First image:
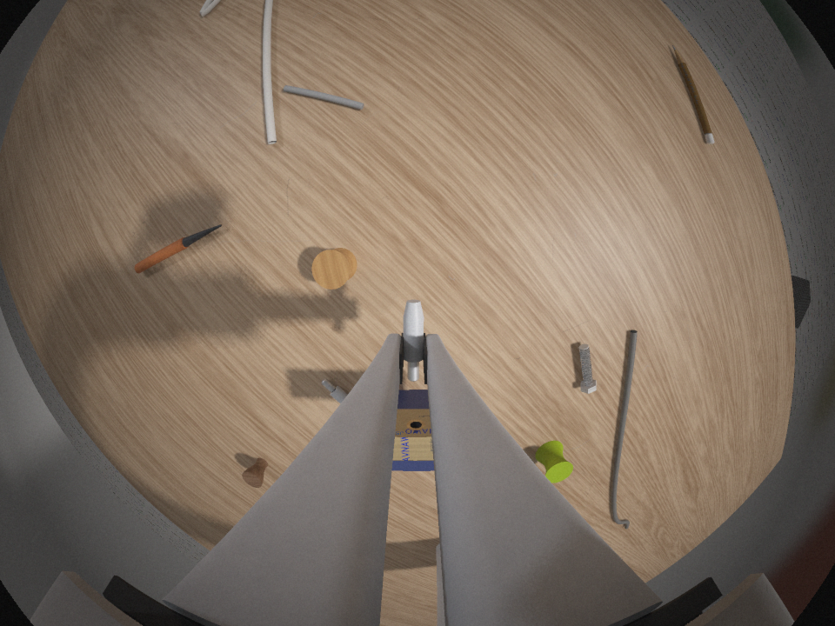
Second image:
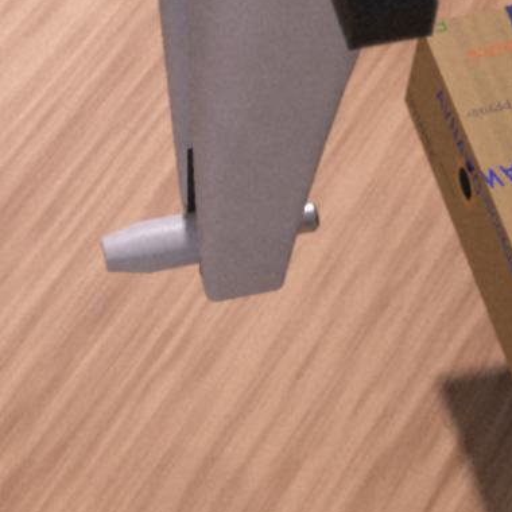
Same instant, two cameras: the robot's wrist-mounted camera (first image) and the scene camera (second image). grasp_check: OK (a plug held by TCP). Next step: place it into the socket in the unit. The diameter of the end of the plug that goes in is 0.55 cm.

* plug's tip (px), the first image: (413, 379)
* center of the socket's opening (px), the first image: (415, 424)
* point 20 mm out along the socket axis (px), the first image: (415, 392)
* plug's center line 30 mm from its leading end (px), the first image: (413, 318)
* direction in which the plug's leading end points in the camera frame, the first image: [0.00, 0.96, 0.29]
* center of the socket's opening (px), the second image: (465, 183)
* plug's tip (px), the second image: (316, 215)
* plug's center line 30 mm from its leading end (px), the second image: (147, 246)
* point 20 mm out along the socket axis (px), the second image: (357, 206)
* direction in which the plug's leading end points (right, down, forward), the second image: [0.98, -0.17, 0.11]
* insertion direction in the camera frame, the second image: [0.97, -0.19, 0.13]
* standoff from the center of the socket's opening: 27.7 mm
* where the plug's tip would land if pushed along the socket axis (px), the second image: (467, 183)
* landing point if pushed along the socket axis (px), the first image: (414, 426)

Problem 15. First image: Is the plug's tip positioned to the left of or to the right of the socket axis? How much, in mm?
left, 0.6 mm

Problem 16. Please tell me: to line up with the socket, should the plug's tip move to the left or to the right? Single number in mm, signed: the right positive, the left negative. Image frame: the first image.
0.6

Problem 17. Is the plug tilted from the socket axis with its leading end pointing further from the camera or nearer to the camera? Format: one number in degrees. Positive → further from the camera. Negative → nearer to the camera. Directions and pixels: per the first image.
0
